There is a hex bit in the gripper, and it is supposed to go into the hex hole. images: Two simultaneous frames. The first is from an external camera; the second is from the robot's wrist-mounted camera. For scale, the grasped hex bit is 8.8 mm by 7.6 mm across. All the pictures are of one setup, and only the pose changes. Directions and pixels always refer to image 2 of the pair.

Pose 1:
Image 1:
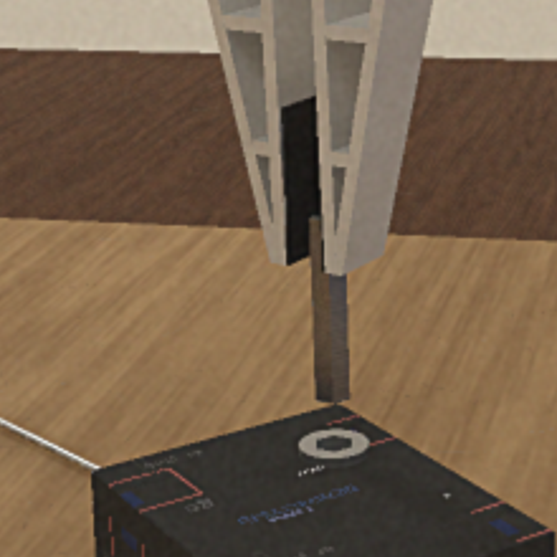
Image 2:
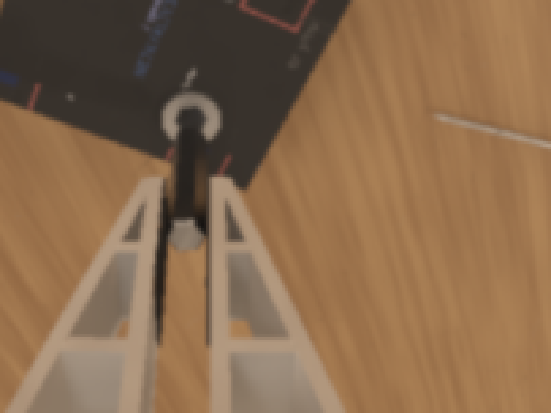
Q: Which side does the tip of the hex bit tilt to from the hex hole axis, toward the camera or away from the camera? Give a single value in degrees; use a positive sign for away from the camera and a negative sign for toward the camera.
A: 0

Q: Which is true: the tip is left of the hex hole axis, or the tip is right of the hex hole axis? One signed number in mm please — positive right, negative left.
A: 0

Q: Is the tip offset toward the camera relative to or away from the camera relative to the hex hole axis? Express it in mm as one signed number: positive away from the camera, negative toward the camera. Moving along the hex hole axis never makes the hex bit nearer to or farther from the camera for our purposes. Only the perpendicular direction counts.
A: 0
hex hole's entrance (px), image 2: [191, 120]

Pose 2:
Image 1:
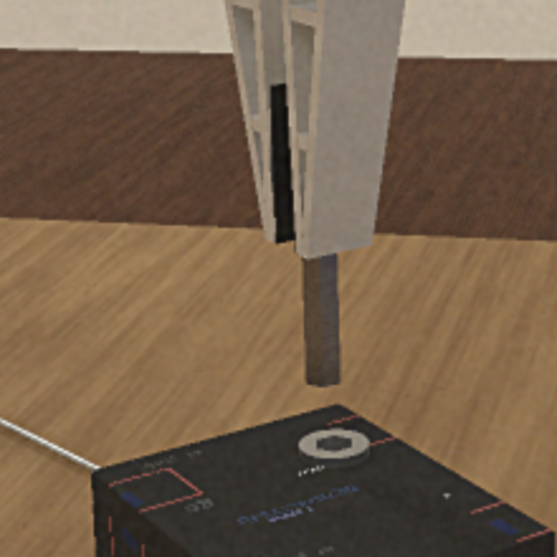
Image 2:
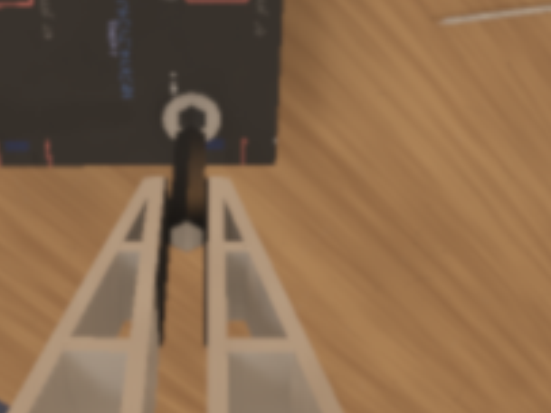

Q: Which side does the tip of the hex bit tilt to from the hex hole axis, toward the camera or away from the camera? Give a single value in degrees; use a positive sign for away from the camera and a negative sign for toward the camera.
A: 0

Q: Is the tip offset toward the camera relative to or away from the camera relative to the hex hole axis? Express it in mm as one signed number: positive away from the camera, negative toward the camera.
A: -2
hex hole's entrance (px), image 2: [191, 119]

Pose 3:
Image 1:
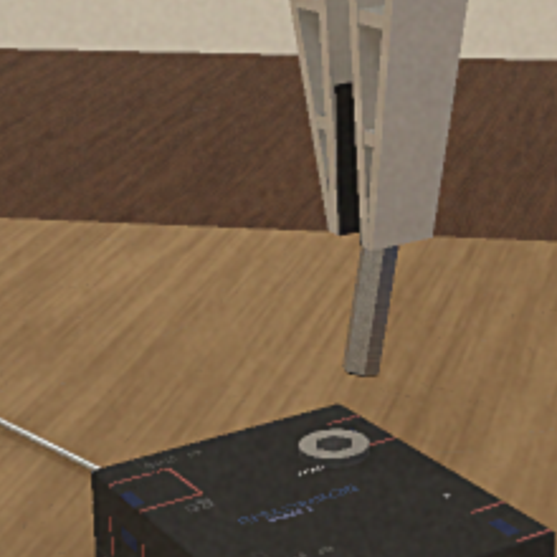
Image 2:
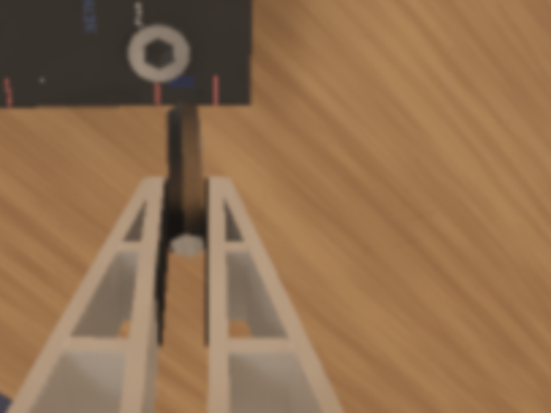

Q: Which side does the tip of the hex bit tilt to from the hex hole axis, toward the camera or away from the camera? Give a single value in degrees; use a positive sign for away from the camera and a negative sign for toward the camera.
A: -13

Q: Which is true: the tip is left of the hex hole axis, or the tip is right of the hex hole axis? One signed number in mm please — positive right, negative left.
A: 8

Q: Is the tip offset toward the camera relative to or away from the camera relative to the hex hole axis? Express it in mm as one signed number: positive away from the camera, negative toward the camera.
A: 10
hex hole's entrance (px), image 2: [158, 54]

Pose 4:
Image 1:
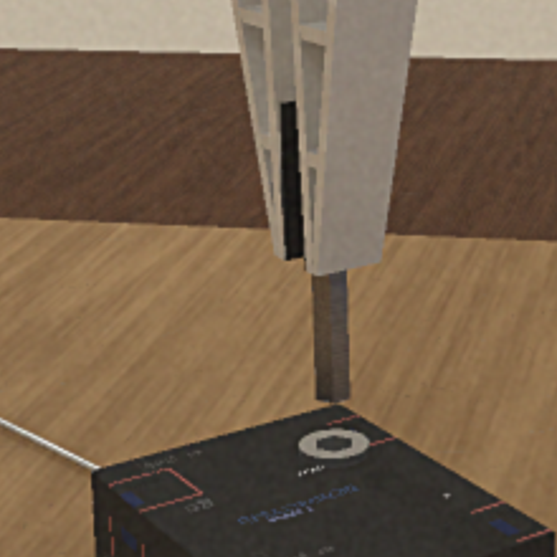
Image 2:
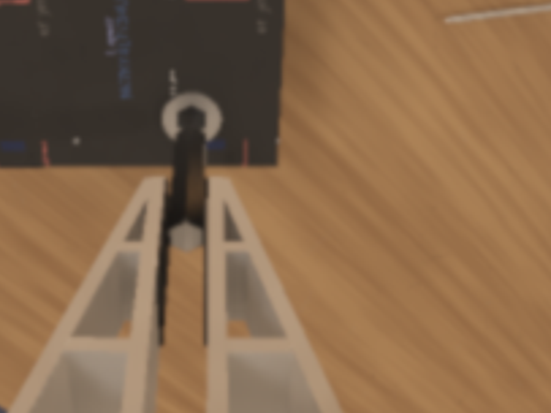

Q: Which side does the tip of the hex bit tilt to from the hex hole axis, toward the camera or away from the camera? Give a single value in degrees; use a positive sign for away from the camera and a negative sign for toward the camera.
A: 0

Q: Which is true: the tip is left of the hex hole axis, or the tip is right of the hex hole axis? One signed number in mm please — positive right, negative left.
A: 0

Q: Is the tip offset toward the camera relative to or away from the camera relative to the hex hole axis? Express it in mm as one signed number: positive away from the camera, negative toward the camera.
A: 0
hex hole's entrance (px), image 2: [191, 119]
